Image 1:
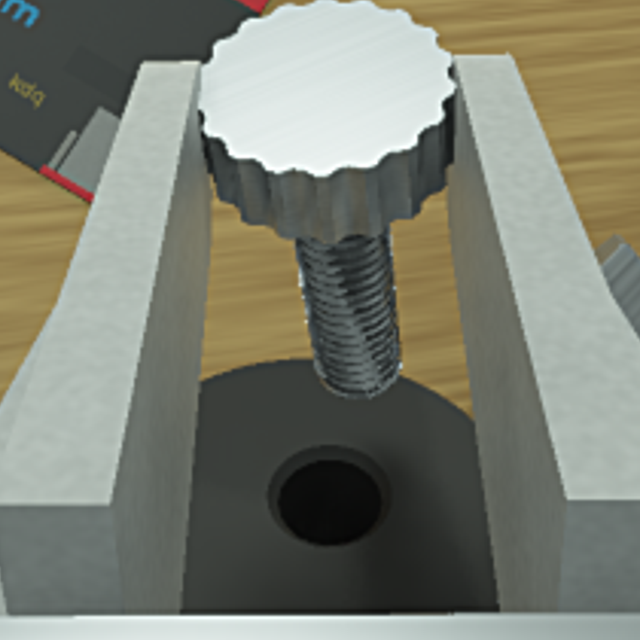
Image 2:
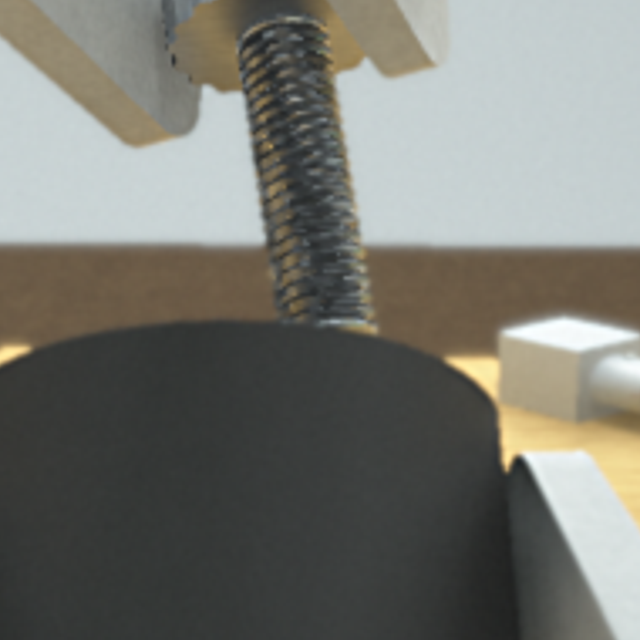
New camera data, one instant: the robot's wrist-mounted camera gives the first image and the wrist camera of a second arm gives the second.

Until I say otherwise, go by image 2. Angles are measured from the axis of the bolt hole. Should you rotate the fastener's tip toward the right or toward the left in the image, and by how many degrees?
Toward the left, 6°
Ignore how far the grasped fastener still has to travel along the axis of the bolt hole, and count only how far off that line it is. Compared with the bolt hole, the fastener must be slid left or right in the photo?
Left
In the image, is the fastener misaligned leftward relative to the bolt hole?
No
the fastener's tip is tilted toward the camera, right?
no
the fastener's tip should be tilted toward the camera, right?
yes
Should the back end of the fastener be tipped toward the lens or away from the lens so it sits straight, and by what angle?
Away from the lens, 7°
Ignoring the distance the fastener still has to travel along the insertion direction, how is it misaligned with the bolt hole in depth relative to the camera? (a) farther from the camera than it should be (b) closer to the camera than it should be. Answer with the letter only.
a
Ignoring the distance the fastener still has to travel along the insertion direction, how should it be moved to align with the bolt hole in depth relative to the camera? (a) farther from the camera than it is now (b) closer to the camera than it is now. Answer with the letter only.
b
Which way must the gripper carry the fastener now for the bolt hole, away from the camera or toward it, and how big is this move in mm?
Toward the camera, 4.0 mm.
